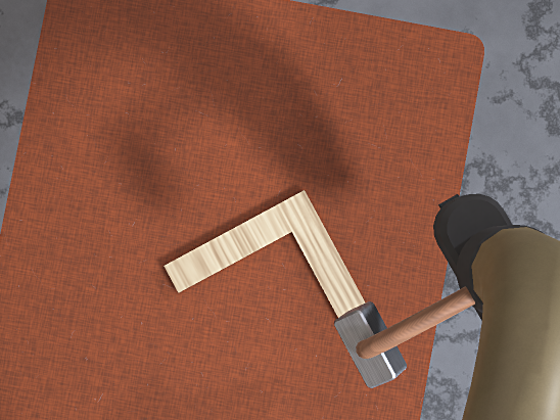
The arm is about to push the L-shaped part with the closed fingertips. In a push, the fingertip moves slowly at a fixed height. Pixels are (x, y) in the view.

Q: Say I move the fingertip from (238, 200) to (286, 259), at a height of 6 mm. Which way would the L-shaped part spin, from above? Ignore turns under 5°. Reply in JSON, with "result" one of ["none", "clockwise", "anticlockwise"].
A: {"result": "none"}

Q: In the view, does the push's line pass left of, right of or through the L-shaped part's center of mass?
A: Through it

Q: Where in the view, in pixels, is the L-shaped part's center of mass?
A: (284, 260)

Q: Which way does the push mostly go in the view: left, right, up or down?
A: down
